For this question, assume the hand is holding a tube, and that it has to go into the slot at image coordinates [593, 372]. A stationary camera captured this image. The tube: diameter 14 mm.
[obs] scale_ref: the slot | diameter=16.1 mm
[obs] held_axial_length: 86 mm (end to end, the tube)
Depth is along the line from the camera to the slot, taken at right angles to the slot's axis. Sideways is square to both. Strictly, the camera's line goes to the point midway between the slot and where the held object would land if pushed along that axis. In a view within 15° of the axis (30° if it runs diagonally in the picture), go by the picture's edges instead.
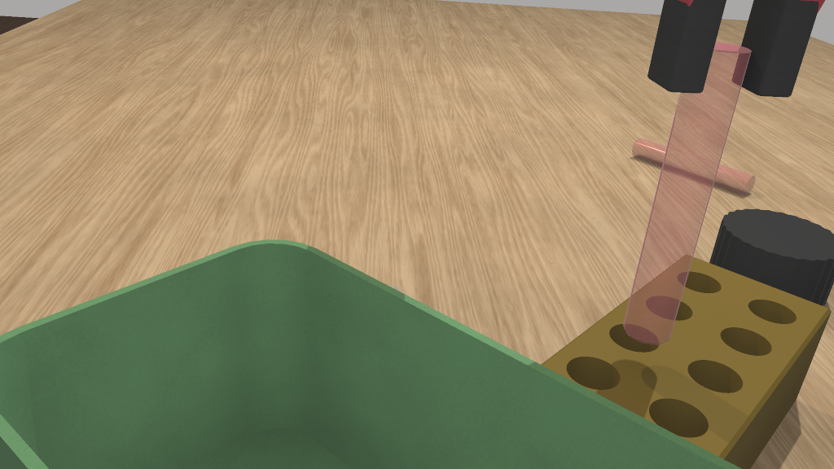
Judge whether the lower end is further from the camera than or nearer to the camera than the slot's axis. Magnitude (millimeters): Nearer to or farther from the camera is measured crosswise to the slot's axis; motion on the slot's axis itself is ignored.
12.2 mm further

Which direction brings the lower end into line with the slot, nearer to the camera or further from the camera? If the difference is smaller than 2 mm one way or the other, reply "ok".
nearer

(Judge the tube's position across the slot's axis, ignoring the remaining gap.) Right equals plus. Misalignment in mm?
12.1 mm

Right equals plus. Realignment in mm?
-12.1 mm

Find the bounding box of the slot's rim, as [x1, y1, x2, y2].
[566, 356, 620, 389]

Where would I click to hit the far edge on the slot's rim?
(597, 358)

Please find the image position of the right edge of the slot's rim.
(620, 380)

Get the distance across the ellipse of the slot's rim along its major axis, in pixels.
55

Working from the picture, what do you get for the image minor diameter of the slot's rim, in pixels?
31

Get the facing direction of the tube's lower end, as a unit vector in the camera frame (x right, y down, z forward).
[-0.07, 0.89, 0.45]

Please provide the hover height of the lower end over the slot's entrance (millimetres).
11.0

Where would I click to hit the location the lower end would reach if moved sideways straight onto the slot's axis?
(600, 342)

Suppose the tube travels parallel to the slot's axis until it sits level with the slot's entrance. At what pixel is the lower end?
(638, 361)

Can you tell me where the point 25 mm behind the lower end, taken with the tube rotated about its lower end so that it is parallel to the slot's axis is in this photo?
(665, 261)
